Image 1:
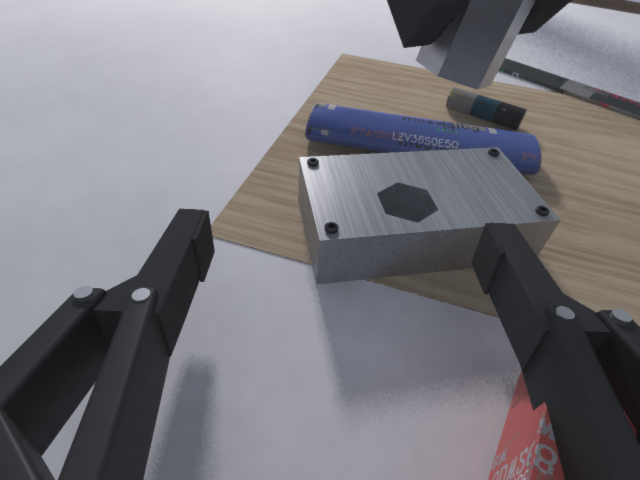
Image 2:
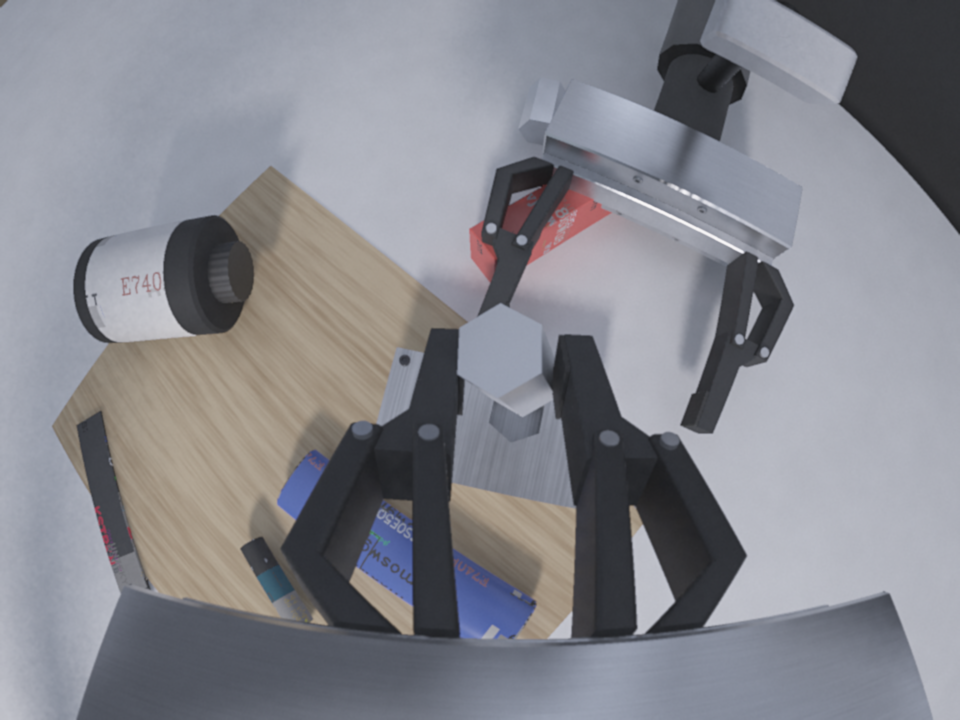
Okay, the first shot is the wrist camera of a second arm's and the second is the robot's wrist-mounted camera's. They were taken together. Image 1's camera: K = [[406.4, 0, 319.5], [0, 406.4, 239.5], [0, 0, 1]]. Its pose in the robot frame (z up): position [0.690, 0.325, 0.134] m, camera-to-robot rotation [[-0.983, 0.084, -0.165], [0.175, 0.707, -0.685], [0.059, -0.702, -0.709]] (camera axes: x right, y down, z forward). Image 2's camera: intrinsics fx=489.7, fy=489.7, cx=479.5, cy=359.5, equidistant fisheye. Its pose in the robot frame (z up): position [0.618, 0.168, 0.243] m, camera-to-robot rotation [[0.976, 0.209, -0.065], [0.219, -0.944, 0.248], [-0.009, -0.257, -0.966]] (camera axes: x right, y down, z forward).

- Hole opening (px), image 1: (407, 201)
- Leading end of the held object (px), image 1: (453, 73)
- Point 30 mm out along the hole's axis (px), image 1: (424, 138)
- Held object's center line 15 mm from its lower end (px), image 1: (476, 22)
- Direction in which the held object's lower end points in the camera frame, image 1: [-0.26, 0.75, 0.61]
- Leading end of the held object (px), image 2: (523, 379)
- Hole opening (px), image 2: (517, 413)
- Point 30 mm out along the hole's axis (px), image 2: (522, 402)
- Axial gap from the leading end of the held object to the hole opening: 55.5 mm
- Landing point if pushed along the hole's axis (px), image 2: (513, 406)
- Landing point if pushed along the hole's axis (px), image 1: (414, 205)
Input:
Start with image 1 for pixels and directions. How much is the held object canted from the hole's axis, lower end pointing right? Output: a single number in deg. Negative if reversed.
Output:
-9.3
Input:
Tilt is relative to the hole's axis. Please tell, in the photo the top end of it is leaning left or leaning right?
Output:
right
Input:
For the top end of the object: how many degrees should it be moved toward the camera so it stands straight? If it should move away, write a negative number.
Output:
+9.7°
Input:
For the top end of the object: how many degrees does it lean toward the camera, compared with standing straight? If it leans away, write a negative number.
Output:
-9.7°
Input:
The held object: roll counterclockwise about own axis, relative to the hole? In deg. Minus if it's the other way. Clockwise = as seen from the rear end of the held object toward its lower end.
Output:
10.5
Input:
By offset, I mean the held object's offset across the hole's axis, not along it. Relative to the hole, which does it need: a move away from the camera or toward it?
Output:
away
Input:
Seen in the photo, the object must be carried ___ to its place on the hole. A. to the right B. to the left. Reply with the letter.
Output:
B
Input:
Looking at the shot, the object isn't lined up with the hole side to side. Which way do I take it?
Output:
Left
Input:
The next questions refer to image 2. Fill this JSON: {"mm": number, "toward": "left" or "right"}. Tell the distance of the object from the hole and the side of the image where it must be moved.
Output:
{"mm": 1.4, "toward": "right"}
